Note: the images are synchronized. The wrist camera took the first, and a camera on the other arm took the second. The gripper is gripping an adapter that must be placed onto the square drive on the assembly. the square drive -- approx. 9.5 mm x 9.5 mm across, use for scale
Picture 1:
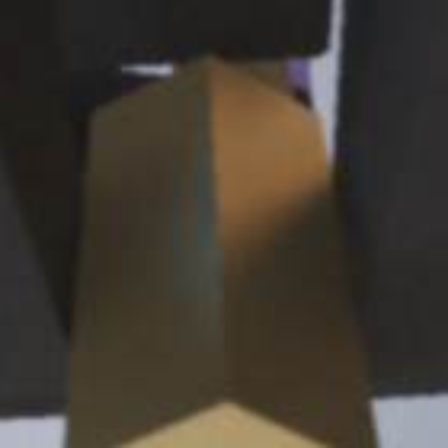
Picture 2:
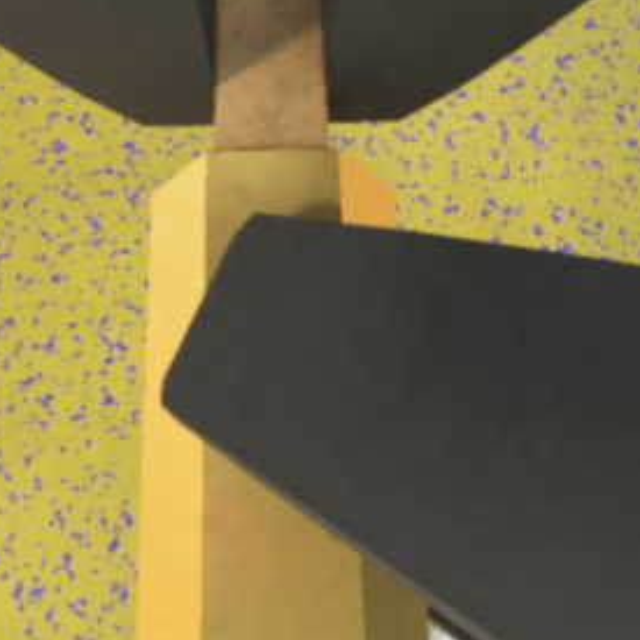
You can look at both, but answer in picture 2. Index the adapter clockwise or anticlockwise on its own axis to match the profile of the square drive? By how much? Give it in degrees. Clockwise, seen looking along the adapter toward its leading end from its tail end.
0°
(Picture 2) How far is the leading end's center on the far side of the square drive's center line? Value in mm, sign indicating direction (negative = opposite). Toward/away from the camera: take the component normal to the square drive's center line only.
-2
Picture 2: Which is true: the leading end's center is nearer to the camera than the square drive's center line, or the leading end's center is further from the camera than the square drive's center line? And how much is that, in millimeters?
Nearer, 2 mm
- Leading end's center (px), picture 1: (204, 168)
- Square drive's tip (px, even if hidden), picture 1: (232, 150)
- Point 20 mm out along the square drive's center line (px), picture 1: (243, 297)
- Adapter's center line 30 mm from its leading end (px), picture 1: (215, 420)
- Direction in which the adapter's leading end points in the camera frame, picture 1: [-0.03, -0.58, 0.81]
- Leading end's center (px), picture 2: (272, 188)
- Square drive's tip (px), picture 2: (272, 165)
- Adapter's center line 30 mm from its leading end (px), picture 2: (281, 595)
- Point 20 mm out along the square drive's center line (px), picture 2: (277, 407)
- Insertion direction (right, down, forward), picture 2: [-0.02, -0.88, 0.47]
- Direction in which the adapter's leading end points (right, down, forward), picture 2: [-0.02, -0.88, 0.47]
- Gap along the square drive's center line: 3 mm
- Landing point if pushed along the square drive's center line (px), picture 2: (272, 155)
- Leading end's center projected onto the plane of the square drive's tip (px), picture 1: (204, 150)
